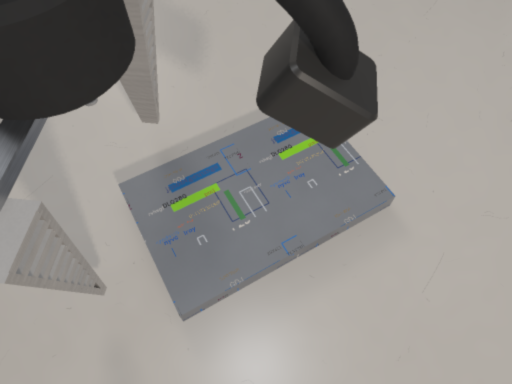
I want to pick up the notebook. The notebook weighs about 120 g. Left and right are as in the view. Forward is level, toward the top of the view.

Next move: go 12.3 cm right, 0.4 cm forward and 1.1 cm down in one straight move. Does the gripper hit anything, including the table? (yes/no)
yes
